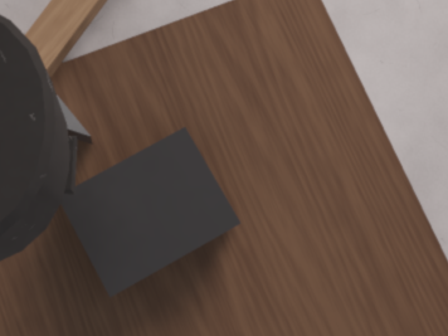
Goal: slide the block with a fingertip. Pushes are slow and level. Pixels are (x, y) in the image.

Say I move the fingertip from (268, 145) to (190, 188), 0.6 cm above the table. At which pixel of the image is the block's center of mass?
(147, 212)

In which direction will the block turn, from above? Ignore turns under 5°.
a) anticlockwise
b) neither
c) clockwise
b
